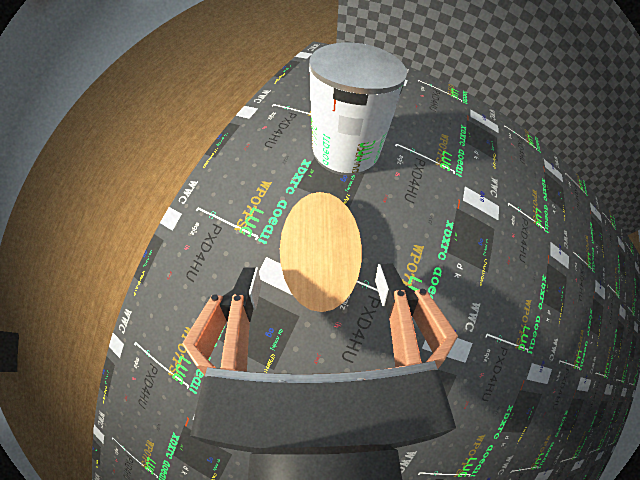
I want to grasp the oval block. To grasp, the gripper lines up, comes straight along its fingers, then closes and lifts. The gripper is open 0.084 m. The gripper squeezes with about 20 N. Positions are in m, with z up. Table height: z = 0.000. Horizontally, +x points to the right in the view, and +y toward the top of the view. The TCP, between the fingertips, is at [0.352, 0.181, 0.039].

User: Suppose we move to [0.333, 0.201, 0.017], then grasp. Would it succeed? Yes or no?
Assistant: No
